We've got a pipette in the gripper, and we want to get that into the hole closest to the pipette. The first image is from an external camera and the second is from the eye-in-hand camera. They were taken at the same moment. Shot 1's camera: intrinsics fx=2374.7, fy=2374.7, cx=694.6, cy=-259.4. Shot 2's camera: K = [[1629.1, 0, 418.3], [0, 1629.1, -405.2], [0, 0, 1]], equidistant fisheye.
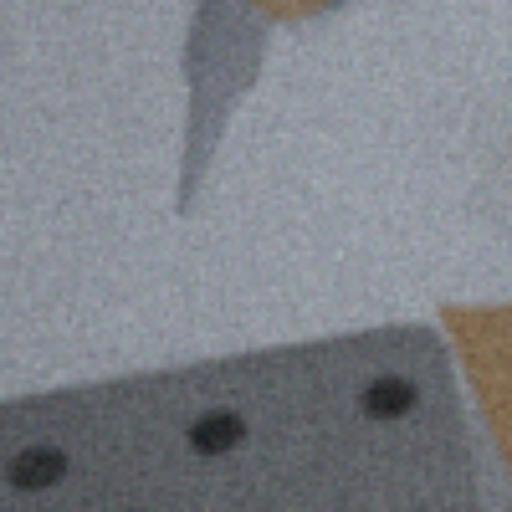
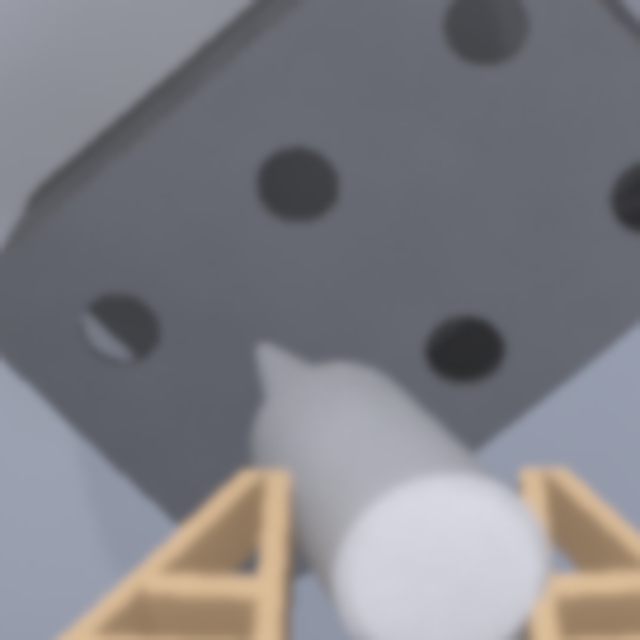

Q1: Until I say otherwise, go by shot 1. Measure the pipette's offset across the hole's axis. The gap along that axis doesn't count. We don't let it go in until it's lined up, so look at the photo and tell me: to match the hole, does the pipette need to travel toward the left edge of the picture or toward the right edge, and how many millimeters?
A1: Toward the left edge, 2.3 mm
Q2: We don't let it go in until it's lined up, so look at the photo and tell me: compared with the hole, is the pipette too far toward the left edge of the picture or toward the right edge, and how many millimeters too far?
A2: Toward the right edge, 2.3 mm
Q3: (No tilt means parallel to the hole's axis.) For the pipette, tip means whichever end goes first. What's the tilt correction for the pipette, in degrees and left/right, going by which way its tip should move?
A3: 18.9° right
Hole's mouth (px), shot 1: x=215, y=432
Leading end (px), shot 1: x=181, y=214
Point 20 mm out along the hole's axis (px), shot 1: x=202, y=368
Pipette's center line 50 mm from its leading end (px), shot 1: x=234, y=16
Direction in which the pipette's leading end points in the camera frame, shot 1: [-0.30, 0.82, 0.49]
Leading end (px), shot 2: x=265, y=351
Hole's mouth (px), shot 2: x=297, y=185
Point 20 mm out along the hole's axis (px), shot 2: x=288, y=236
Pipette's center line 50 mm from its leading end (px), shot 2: x=370, y=486
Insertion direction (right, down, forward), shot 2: [-0.01, 0.01, 1.00]
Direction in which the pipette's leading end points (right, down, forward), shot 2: [-0.25, 0.23, 0.94]
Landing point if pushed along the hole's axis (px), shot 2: x=298, y=167
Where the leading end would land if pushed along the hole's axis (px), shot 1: x=225, y=422
